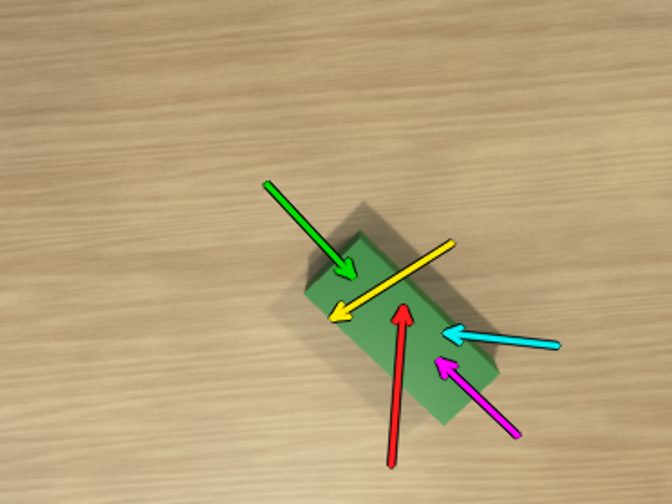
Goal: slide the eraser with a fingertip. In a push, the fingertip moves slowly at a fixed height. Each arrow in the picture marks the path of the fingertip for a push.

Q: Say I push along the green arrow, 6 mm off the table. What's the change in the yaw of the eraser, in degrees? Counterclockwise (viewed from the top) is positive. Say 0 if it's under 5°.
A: 0
